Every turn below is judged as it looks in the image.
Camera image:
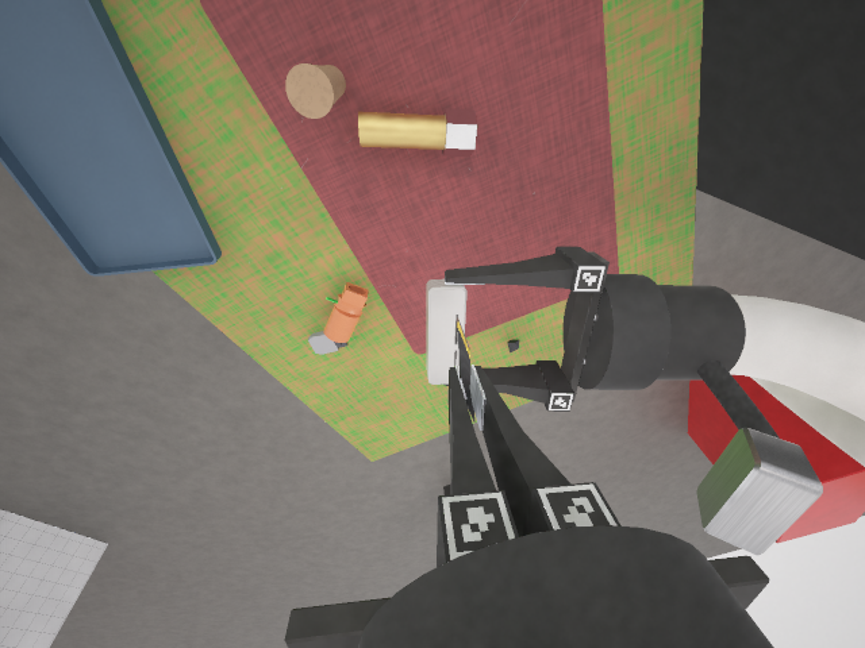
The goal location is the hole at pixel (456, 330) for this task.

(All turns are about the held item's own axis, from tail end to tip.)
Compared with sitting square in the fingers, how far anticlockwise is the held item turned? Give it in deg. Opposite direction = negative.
21
